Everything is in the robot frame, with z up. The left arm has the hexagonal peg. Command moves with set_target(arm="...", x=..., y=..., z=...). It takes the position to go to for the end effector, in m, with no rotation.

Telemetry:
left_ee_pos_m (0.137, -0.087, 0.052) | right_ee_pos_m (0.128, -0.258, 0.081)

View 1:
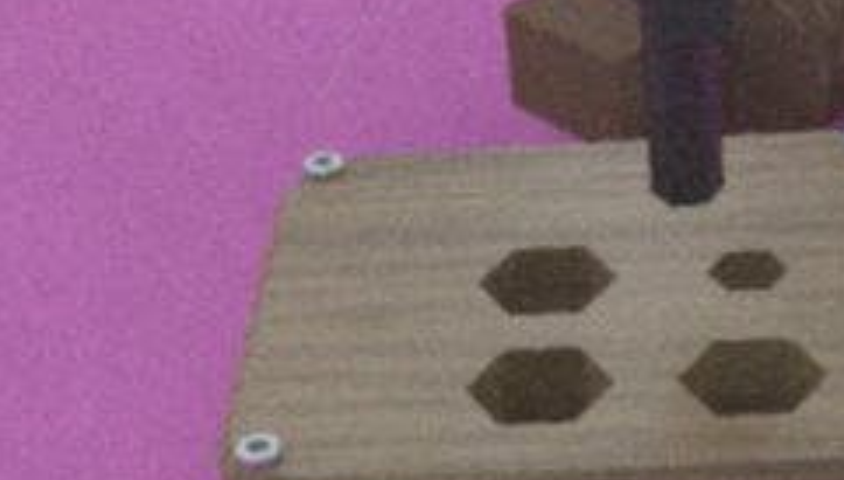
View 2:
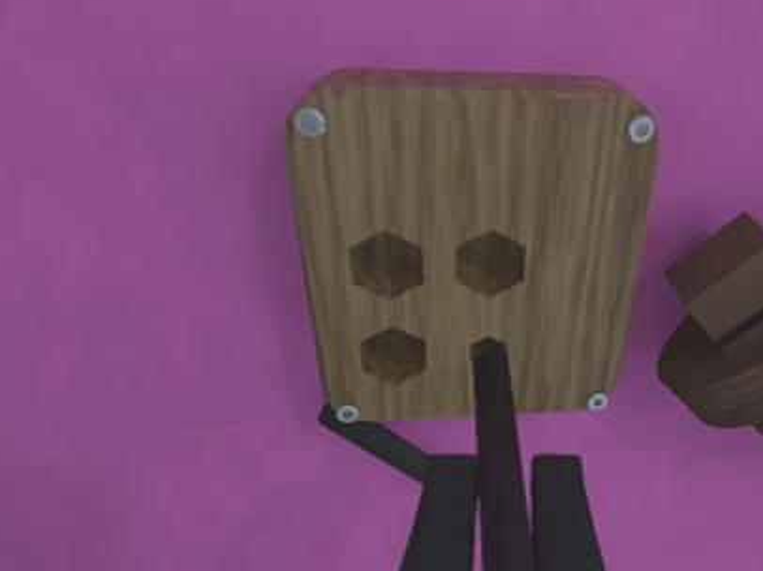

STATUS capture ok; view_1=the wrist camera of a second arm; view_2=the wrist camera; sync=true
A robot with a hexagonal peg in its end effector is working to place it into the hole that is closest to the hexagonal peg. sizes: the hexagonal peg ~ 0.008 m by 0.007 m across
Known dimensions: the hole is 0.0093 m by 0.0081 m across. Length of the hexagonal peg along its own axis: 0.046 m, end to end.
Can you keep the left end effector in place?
set_target(arm="left", x=0.137, y=-0.087, z=0.052)
